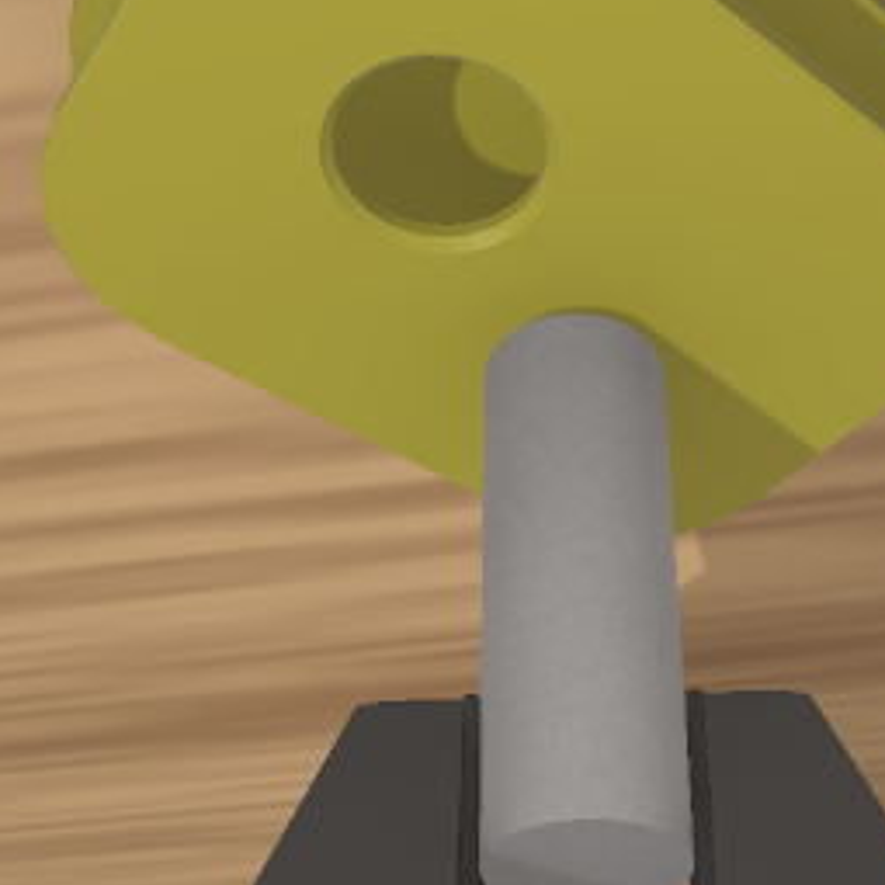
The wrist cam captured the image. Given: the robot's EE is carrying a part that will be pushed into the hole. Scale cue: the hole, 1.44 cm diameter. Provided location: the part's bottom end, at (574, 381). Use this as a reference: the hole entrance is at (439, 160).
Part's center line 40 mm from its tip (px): (586, 843)
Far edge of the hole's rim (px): (443, 244)
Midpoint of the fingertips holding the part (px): (583, 717)
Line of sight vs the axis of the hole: 39 degrees
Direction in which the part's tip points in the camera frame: [-0.02, -0.88, 0.47]
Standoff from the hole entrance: 1.5 mm
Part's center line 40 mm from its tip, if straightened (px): (586, 843)

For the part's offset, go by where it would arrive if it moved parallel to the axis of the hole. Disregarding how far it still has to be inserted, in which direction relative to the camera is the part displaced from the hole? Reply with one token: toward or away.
away

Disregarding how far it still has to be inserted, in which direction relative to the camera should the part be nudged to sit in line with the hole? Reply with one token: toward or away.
toward

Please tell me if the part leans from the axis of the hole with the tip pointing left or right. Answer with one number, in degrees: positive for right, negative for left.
0
